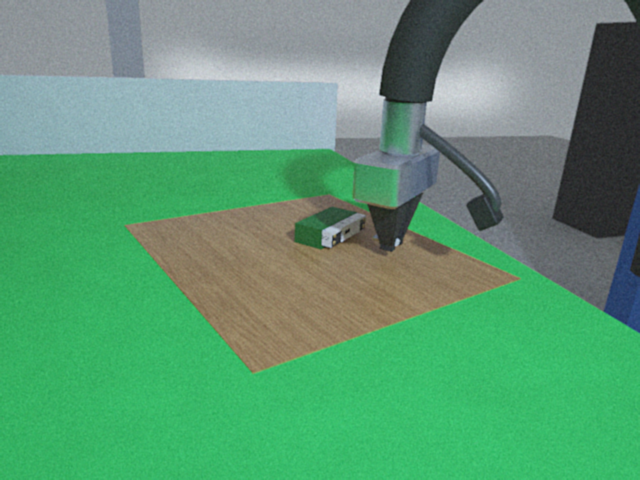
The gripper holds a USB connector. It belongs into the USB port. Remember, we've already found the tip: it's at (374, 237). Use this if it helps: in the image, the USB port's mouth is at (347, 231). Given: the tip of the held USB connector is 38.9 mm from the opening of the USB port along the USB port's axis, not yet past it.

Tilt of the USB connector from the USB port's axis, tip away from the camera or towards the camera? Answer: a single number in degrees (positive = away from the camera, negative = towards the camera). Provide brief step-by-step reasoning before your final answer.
If it were straight, the USB connector would be seen about 67° from end-on
It's seen about 67° from end-on
Its rear end leans 67 - 67 = 0°
Answer: 0

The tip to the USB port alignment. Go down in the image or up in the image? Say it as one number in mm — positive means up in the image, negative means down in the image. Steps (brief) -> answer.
Tip at (374, 237), USB port at (347, 231)
Gap along the axis ≈ 38.9 mm
Pushed straight in, it lands at (347, 230)
Its miss has a component of 0.8 px up in the image
Scale that way ≈ 0.78 px/mm
Offset = 0.8 / 0.78 = 1.0 mm
Answer: -1.0
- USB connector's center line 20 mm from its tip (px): (389, 240)
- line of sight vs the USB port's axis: 64 degrees
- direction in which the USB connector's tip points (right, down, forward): [-0.84, -0.23, 0.48]
